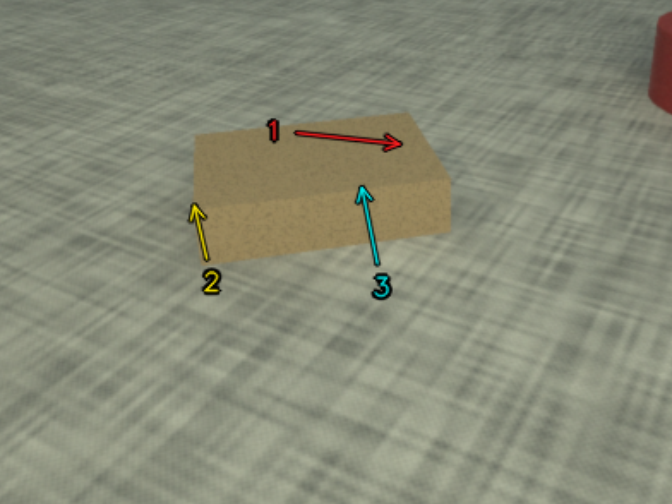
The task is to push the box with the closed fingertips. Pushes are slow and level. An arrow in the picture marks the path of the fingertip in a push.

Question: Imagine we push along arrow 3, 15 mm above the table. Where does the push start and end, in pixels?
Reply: From [377, 263] to [361, 187]

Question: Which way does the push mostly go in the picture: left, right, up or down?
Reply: up

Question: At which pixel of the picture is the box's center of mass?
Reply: [315, 181]

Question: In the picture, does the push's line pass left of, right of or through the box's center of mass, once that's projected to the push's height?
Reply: Right of it

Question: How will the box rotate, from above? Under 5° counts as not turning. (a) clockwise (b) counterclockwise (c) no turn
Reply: b
